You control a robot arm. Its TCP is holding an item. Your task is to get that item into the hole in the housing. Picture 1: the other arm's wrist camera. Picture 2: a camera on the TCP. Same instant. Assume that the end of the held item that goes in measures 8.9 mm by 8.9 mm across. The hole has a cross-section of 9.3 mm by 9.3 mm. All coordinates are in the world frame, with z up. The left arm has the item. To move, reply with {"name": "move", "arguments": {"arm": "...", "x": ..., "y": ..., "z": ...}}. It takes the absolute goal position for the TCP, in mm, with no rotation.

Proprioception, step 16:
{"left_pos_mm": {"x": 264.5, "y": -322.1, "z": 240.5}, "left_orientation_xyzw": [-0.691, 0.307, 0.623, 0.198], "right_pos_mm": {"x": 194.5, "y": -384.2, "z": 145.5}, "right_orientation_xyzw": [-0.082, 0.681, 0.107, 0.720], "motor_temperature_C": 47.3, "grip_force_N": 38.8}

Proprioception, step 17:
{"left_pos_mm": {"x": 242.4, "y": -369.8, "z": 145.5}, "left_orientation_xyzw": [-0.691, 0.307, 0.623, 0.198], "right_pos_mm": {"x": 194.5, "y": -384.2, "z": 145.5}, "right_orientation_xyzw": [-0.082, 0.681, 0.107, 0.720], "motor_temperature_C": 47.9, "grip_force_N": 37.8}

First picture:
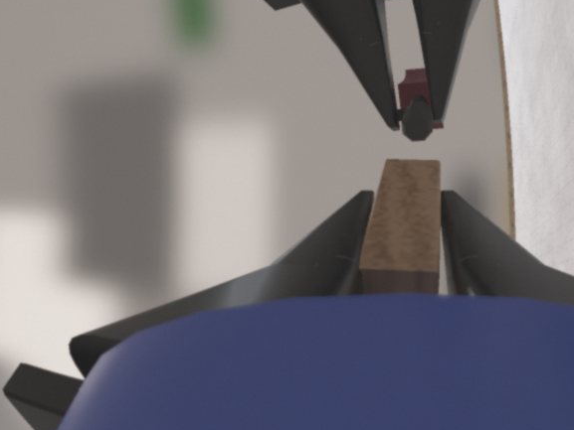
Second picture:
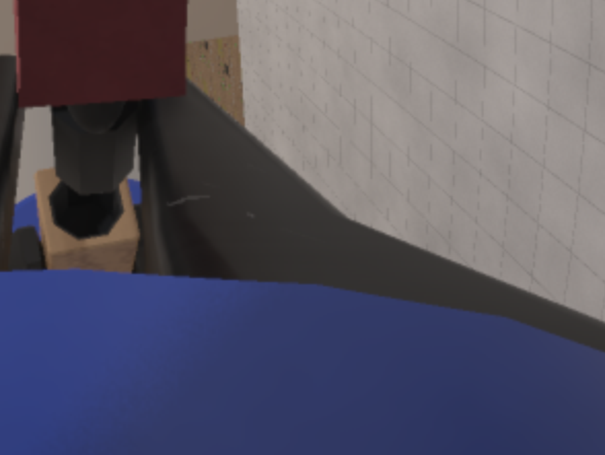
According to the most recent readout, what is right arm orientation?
[-0.082, 0.681, 0.107, 0.720]
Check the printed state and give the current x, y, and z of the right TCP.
{"x": 194.5, "y": -384.2, "z": 145.5}
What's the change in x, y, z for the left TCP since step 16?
{"x": -22.1, "y": -47.7, "z": -95.0}
